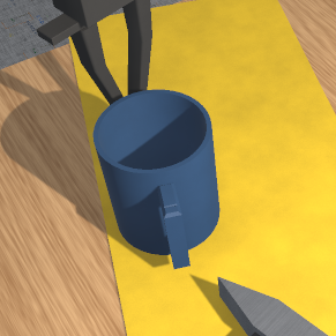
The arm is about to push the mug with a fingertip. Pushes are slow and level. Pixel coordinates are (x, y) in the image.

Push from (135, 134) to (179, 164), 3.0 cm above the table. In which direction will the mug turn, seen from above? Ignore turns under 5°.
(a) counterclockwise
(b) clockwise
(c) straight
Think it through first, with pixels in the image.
In the image, it goes mostly right.
The center of mass is at (163, 186). Projected to the push's height, it's at (165, 194).
The push's line passes above the center of mass.
Pushing right, above the center of mass, turns it clockwise.
Answer: b
